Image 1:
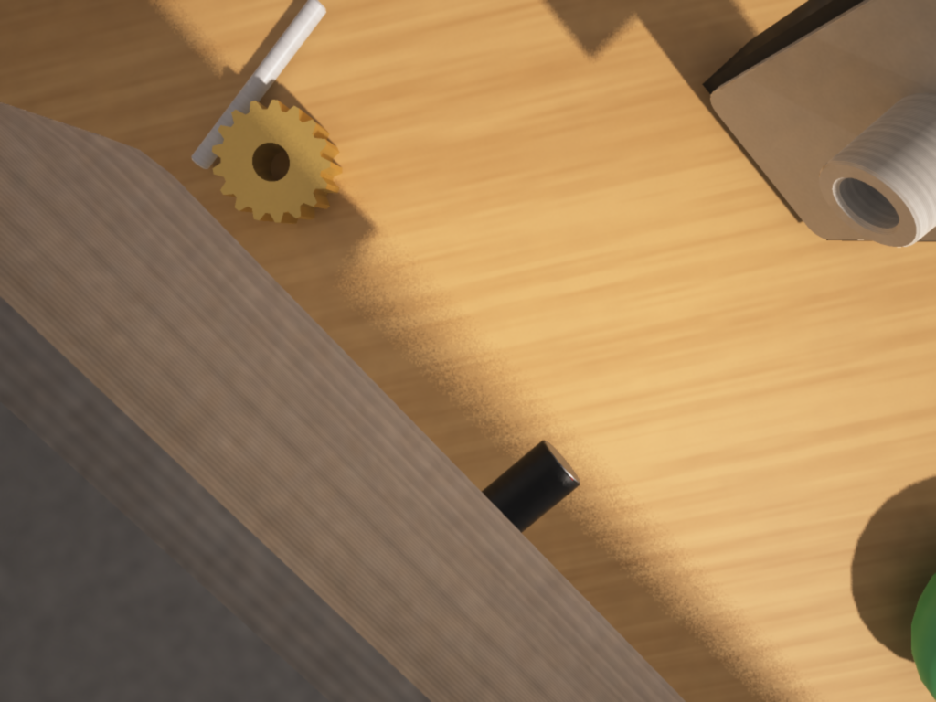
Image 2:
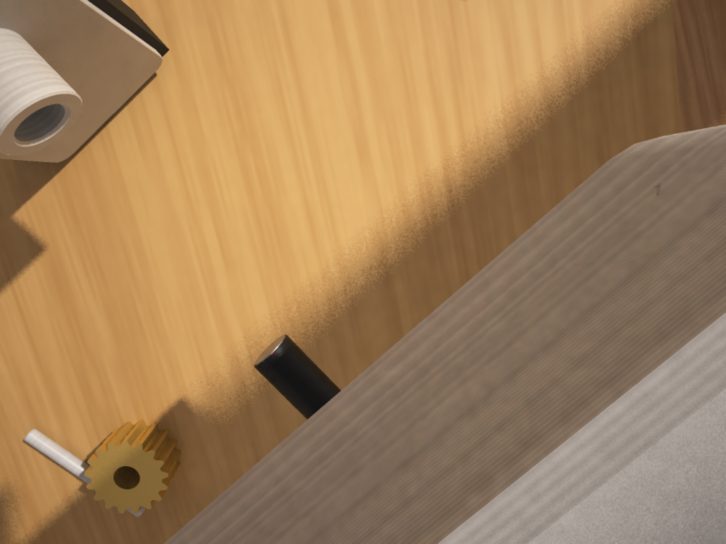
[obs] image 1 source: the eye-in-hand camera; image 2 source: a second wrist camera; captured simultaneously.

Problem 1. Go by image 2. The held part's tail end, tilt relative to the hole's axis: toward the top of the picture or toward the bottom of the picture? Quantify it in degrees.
Down, 1°
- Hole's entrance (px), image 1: (864, 206)
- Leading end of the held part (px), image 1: (562, 461)
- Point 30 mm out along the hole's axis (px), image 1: (725, 324)
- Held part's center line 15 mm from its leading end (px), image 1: (501, 511)
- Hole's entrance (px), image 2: (43, 125)
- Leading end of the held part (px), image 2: (269, 349)
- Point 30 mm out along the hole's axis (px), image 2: (149, 231)
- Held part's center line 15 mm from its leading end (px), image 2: (312, 393)
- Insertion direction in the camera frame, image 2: [-0.67, -0.73, -0.17]
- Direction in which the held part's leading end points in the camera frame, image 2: [-0.66, -0.73, -0.17]
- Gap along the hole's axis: 68 mm
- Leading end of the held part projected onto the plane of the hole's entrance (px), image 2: (44, 125)
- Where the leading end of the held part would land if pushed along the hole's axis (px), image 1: (863, 206)
